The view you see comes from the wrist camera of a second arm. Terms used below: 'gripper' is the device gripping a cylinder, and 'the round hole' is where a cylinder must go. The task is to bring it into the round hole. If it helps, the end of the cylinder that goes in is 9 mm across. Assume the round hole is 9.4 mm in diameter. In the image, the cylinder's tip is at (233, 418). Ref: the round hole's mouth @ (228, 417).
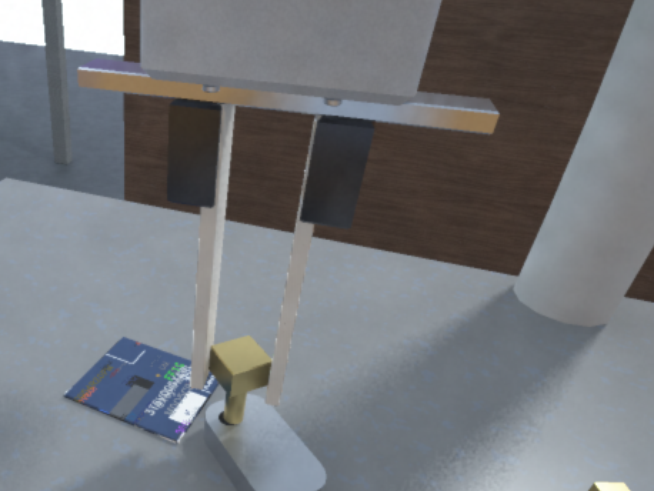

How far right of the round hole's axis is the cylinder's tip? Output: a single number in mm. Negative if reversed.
1.9
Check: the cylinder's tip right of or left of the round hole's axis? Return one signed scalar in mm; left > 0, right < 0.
-1.9
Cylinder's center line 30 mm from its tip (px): (239, 367)
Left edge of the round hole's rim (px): (218, 416)
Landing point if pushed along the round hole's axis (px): (233, 418)
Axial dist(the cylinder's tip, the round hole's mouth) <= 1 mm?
Yes
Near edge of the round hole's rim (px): (227, 425)
